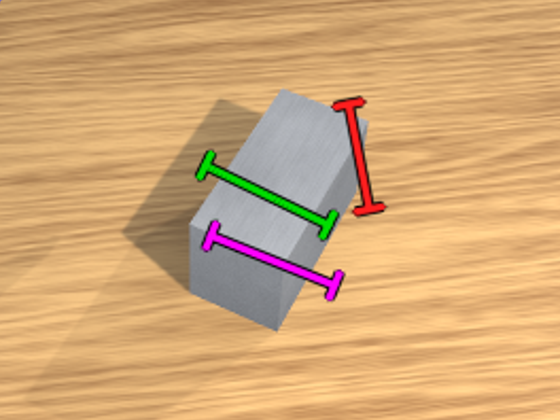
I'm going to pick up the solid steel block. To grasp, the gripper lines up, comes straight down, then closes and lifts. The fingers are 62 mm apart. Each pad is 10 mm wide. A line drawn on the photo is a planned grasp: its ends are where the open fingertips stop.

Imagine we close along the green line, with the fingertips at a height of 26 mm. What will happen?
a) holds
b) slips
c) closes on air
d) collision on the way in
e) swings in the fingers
a
